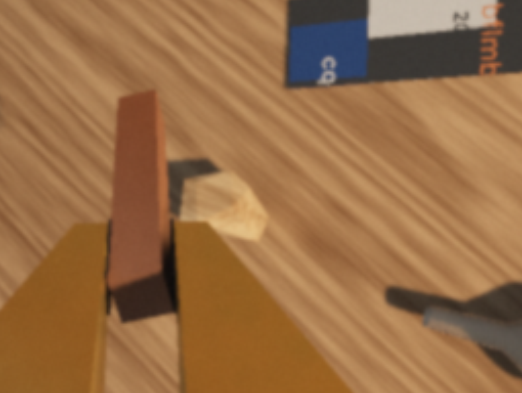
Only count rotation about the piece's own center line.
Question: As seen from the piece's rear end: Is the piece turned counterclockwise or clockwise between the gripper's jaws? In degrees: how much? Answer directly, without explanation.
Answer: Counterclockwise, 13 degrees

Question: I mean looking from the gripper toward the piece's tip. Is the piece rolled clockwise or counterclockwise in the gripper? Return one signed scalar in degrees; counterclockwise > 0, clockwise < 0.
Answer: 13

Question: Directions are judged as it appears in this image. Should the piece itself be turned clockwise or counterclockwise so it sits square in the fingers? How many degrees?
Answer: Clockwise, 13 degrees

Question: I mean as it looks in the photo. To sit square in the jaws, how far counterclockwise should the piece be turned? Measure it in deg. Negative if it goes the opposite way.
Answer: -13
